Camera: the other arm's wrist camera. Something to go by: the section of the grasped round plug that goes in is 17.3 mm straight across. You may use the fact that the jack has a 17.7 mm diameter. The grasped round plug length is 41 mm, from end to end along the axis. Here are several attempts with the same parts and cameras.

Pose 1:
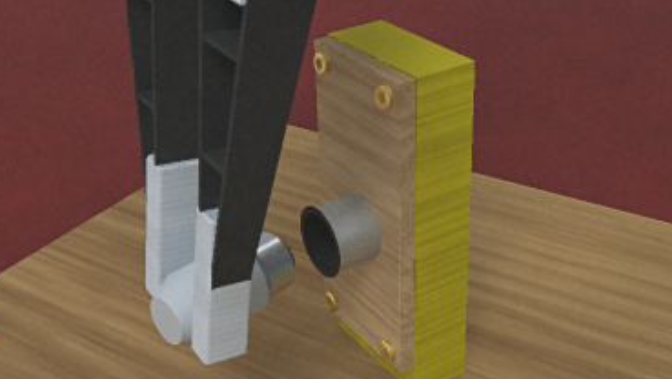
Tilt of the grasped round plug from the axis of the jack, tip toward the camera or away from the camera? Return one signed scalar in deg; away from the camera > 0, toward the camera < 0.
10
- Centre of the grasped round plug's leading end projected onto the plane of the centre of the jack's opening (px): (319, 241)
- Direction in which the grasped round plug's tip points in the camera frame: [0.71, -0.34, 0.62]

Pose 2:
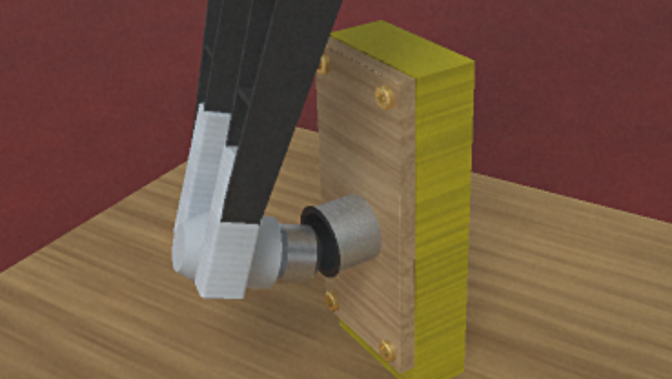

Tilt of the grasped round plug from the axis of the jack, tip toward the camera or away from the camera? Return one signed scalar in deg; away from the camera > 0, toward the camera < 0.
0

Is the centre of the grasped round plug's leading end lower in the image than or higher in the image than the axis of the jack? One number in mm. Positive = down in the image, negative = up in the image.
3.0
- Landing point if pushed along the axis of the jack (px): (320, 252)
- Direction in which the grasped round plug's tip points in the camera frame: [0.92, 0.10, 0.39]

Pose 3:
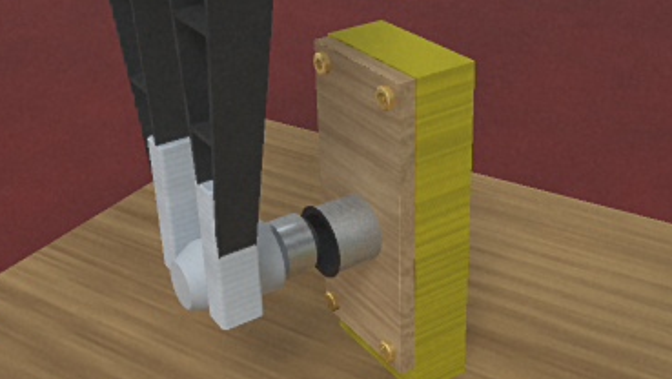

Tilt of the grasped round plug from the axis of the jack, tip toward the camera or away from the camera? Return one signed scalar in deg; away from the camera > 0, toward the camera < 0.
0

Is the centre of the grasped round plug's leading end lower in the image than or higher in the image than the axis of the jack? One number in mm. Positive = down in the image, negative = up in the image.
-2.0
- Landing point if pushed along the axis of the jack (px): (319, 234)
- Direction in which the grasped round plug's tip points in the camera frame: [0.85, -0.26, 0.47]

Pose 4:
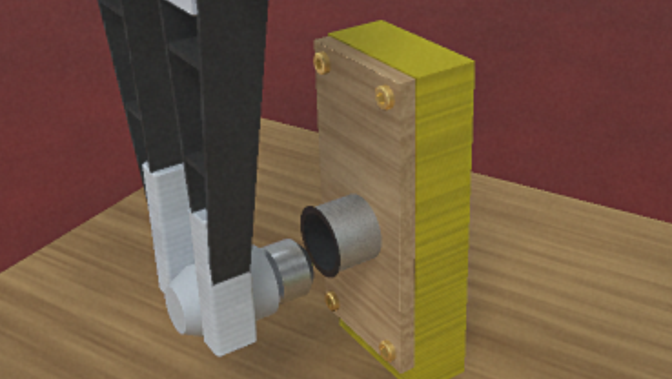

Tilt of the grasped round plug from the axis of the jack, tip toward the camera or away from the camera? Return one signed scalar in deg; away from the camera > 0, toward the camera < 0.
1

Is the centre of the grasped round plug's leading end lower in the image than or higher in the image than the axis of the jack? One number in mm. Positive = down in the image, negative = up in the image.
4.4
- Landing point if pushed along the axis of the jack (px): (321, 257)
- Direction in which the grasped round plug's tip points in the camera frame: [0.85, -0.24, 0.47]

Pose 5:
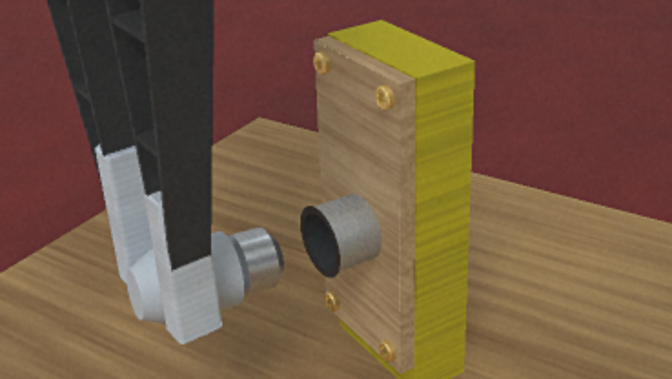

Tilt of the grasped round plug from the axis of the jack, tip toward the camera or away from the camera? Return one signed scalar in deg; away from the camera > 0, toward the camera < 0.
-1

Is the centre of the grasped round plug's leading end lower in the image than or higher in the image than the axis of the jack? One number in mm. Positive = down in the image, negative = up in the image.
-1.0
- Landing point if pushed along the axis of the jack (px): (325, 236)
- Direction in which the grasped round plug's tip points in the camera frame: [0.88, -0.20, 0.44]

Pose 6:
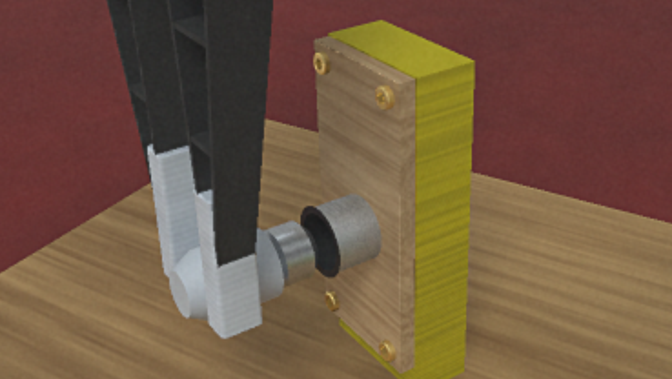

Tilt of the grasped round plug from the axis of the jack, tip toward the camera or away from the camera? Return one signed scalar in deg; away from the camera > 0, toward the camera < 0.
0

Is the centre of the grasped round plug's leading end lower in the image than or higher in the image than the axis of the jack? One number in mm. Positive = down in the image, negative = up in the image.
0.0
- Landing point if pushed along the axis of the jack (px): (319, 241)
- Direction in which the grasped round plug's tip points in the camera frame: [0.85, -0.26, 0.46]

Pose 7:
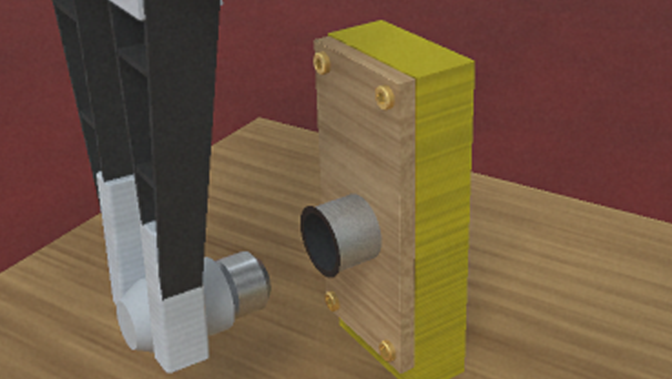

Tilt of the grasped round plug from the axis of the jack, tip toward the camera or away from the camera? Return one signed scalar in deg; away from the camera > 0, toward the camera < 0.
2

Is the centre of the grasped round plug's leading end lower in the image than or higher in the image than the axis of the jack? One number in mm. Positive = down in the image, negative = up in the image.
3.5
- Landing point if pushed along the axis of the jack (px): (320, 254)
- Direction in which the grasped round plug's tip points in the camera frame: [0.84, -0.24, 0.49]

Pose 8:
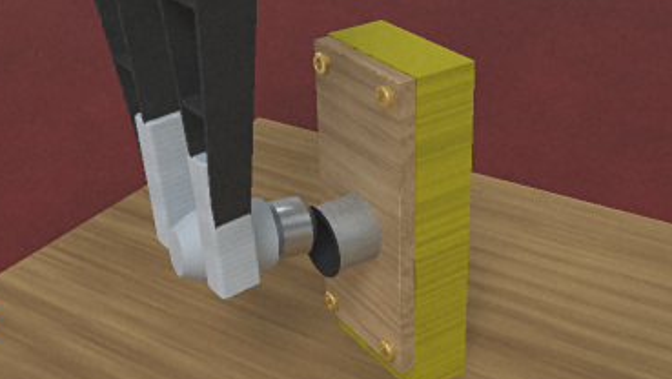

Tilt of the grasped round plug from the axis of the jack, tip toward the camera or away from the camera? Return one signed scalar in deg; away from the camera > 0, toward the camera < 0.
-2

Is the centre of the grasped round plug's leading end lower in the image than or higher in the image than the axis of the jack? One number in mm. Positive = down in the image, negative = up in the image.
-6.3
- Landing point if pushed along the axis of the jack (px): (310, 222)
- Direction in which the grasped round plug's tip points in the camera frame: [0.89, -0.16, 0.42]
